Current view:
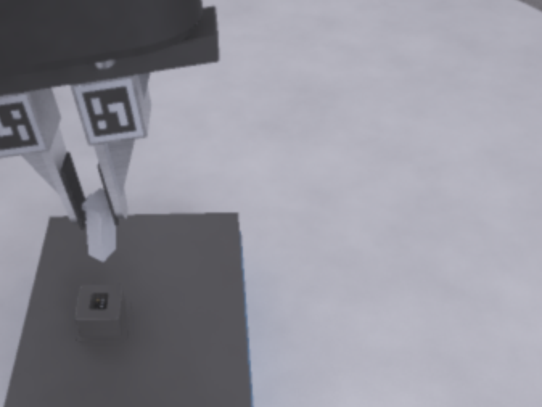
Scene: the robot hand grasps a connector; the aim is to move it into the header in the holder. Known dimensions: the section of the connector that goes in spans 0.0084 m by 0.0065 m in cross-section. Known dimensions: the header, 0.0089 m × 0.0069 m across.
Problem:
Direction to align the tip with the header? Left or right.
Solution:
Left
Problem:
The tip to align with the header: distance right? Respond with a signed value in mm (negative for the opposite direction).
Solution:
-5.3
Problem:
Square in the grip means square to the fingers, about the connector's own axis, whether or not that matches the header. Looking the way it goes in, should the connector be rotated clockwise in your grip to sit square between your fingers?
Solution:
No
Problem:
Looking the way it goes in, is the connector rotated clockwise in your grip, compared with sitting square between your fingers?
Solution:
Yes
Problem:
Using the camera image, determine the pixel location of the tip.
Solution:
(102, 251)
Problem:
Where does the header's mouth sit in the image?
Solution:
(99, 301)
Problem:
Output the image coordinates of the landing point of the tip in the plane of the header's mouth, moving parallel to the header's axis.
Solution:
(111, 295)
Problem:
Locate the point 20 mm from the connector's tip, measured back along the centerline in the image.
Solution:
(100, 209)
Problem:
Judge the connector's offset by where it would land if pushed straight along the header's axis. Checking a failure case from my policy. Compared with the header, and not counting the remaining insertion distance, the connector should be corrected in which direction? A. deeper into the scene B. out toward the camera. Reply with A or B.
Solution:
B
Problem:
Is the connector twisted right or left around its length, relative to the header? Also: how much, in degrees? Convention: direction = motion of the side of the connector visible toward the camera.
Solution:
Left, 29°
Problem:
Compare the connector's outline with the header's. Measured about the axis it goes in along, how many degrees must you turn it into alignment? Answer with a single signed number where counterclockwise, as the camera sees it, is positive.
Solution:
+29 degrees
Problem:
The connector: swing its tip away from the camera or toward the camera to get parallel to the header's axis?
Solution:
Toward
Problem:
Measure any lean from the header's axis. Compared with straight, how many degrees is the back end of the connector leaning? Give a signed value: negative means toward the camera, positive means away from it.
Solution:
-7°
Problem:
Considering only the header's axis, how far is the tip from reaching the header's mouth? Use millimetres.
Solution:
22.3 mm
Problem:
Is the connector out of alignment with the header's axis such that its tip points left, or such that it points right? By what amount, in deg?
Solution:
Left, 6°
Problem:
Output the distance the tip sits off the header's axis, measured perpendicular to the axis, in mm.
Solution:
5.6 mm
